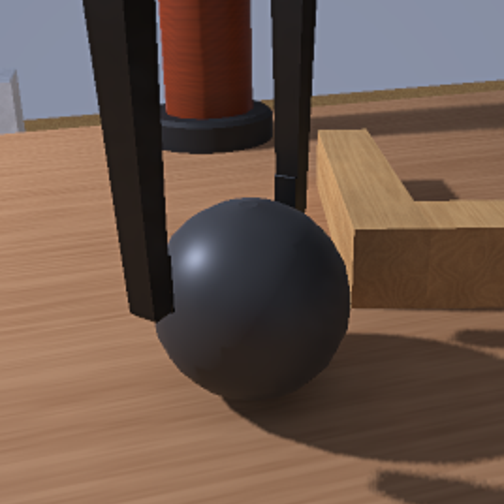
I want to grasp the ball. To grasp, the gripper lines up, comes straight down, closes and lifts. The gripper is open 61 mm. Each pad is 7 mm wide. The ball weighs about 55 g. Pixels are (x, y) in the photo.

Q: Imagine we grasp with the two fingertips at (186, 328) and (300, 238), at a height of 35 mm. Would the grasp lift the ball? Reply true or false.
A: true
